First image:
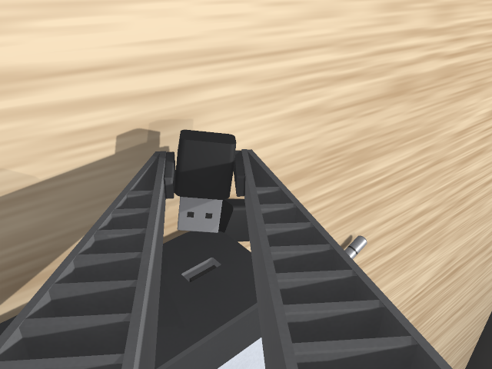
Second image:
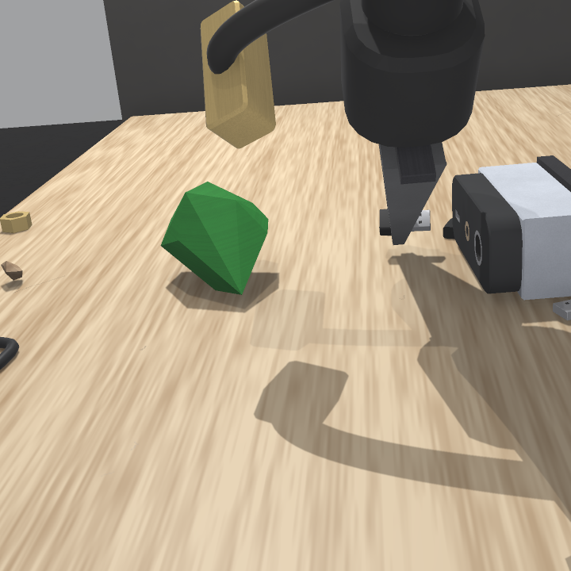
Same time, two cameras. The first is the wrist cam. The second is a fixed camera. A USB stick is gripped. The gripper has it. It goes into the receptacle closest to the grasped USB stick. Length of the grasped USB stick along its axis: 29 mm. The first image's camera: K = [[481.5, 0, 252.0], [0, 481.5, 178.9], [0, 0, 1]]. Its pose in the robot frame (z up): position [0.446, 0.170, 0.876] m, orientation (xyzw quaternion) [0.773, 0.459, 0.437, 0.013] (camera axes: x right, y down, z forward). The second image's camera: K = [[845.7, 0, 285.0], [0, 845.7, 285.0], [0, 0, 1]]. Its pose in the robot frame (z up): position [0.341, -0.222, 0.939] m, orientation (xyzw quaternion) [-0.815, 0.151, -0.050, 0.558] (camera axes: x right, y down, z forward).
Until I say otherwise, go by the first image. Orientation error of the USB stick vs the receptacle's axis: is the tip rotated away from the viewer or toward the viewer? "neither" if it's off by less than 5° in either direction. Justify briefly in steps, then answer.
If it were straight, the USB stick would be seen about 51° from end-on
It's seen about 58° from end-on
Its rear end leans 58 - 51 = 7° away from the viewer, so its tip points toward the viewer
=> Toward
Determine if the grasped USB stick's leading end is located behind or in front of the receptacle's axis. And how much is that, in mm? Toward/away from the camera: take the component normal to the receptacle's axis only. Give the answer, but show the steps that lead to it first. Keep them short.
The first image: tip at [197, 227], receptacle at [201, 269]
The second image: tip at [430, 220], receptacle at [457, 216]
Let g be the gap along the axis, d the offset away from the first image's camera, and s the offset to the right in the first image
s ≈ -0.6 mm
In the first image it looks 12.2 mm out along the axis: 0.73 g + 0.69 d = 12.2
In the second image it looks 15.7 mm out along the axis: 0.98 g + 0.14 d + 0.11 s = 15.7
Solving: g = 16.0 mm, d = 0.8 mm
=> 0.8 mm behind
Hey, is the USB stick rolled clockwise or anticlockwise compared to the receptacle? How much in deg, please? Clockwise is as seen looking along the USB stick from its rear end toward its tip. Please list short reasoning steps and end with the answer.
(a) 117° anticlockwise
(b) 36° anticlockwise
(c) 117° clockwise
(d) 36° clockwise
Across its tip, its midline runs from [177, 226] to [217, 229]
Matched to the receptacle, that would run from [181, 233] to [213, 222]
So it's rolled about 36° clockwise
=> d
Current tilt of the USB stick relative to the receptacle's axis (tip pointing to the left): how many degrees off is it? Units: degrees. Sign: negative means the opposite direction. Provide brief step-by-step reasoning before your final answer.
Tip at [197, 227]
20 mm back along its center line: [204, 167]
If it were straight, that would be at [195, 170]
The difference has a component of 9.5 px to the right
At about 3.62 px/mm, that's 9.5 / 3.62 = 2.6 mm
Its rear end leans asin(2.6 / 20) = 7° that way, so its tip points to the left
=> 7
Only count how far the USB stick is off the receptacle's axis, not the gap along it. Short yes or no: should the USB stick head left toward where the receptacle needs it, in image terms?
No
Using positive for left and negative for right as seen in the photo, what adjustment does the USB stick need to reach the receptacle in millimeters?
-0.6 mm
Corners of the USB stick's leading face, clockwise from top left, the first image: [177, 222], [217, 225], [218, 233], [177, 230]
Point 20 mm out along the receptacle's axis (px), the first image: [199, 218]
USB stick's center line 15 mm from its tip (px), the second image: [404, 221]
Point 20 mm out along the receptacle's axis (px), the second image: [423, 218]
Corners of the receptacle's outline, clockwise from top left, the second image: [455, 209], [459, 215], [459, 223], [455, 216]
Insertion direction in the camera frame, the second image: [1.00, -0.08, -0.03]
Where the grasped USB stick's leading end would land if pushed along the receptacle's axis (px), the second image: [457, 217]
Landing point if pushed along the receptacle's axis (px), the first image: [199, 267]
